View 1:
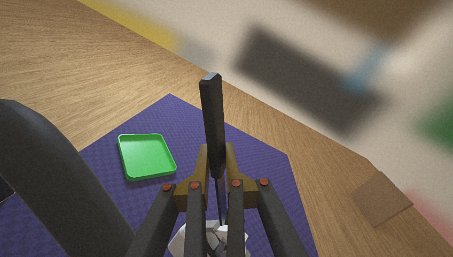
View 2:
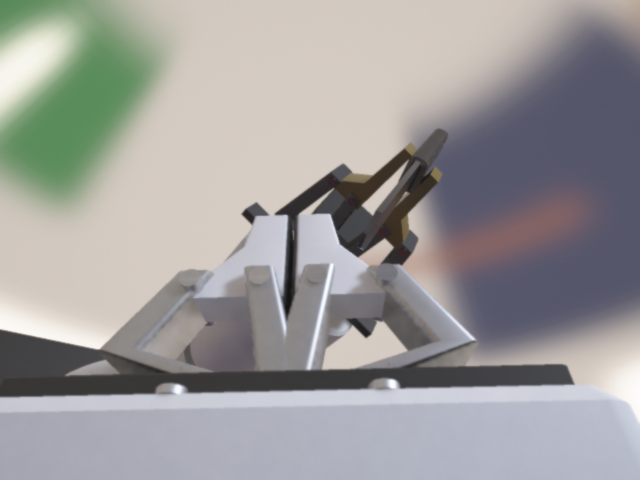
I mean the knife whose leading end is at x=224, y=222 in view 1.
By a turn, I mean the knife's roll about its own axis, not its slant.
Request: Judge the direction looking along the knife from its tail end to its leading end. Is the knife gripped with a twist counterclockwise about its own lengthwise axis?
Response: No
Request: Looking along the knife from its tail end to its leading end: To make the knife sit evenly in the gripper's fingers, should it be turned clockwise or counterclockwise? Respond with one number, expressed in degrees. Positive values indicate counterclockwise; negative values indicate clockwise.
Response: 19
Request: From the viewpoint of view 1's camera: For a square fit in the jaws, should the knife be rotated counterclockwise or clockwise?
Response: Counterclockwise
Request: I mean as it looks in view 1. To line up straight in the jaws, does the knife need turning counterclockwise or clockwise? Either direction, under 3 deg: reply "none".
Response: Counterclockwise
